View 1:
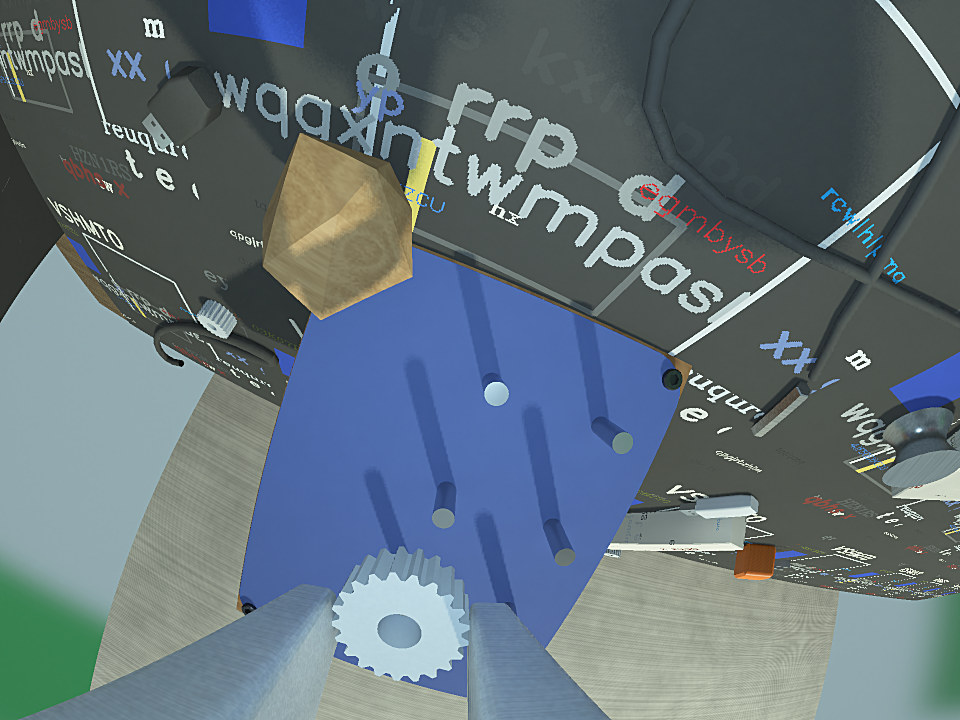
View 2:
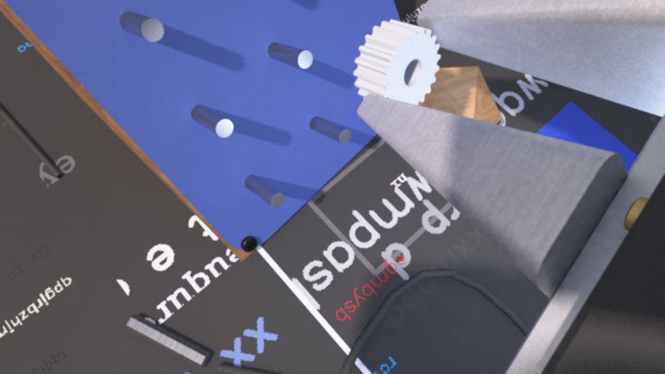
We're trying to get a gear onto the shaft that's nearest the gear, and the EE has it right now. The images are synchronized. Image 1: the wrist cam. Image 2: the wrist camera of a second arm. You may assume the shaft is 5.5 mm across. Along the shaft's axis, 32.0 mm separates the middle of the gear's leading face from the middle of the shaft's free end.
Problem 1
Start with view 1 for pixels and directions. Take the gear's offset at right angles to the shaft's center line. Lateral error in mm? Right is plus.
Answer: -4.6 mm
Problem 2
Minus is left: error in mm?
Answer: -4.6 mm
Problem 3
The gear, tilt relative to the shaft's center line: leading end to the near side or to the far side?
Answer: far side
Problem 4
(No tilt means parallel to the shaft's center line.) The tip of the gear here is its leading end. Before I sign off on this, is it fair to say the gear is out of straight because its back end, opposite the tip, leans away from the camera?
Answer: No
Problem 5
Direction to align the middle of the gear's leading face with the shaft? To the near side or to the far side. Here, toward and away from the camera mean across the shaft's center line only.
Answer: near side
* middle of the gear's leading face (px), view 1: (406, 600)
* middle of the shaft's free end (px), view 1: (443, 518)
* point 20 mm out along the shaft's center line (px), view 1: (438, 562)
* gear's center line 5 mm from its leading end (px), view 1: (403, 615)
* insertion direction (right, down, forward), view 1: [-0.03, -0.08, 1.00]
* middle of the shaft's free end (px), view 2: (305, 59)
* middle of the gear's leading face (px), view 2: (383, 62)
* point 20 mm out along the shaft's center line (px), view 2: (346, 71)
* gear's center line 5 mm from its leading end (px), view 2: (397, 67)
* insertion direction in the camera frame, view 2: [-0.61, -0.36, 0.71]
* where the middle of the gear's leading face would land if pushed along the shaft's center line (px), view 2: (311, 44)
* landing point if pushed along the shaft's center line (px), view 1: (423, 520)
